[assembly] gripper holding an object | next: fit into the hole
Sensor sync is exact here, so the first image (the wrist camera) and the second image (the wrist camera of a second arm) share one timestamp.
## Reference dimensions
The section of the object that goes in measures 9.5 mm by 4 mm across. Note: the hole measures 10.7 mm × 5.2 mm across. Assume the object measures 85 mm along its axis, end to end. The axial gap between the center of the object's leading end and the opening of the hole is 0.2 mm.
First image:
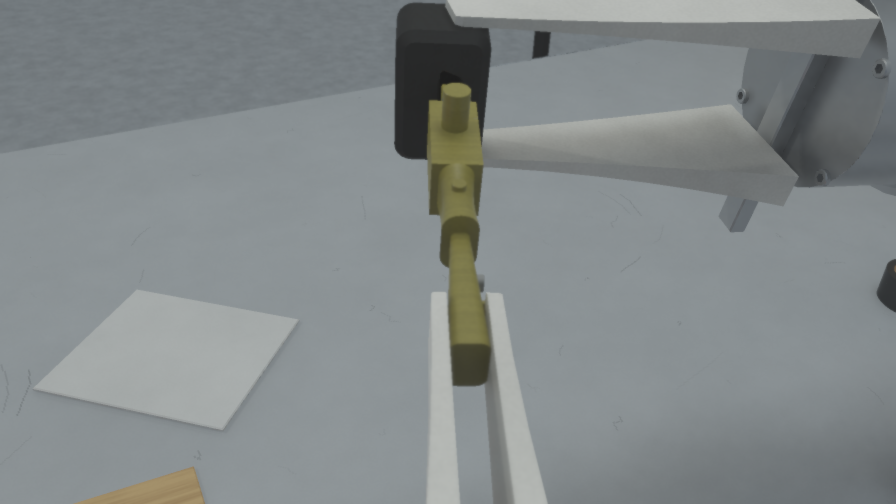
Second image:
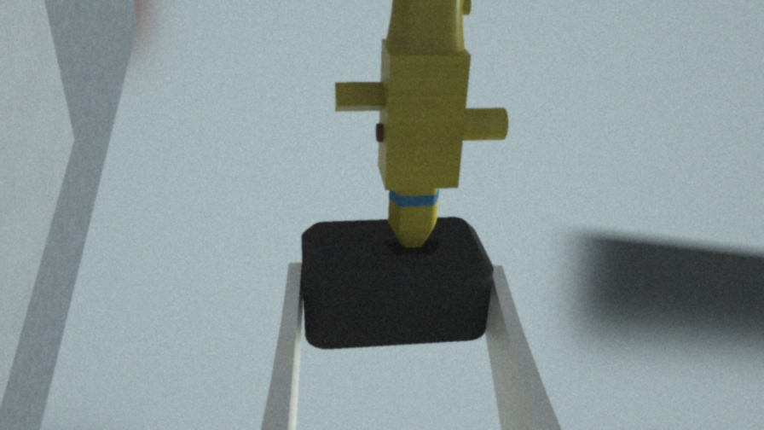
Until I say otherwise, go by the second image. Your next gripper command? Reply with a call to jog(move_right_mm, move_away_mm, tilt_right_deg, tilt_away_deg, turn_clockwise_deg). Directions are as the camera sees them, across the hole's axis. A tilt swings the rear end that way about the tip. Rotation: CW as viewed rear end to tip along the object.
jog(0.2, -0.3, 0, 1, 0)
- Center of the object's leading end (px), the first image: (448, 92)
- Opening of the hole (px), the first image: (449, 92)
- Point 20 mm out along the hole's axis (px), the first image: (452, 138)
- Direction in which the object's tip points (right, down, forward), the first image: [-0.04, -0.67, 0.74]
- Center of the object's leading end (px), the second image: (412, 244)
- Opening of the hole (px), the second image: (413, 246)
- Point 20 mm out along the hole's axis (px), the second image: (419, 150)
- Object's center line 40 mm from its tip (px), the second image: (425, 37)
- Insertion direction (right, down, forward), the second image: [-0.03, 0.88, 0.48]
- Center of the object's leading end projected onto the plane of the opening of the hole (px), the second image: (412, 245)
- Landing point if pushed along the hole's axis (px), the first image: (448, 92)
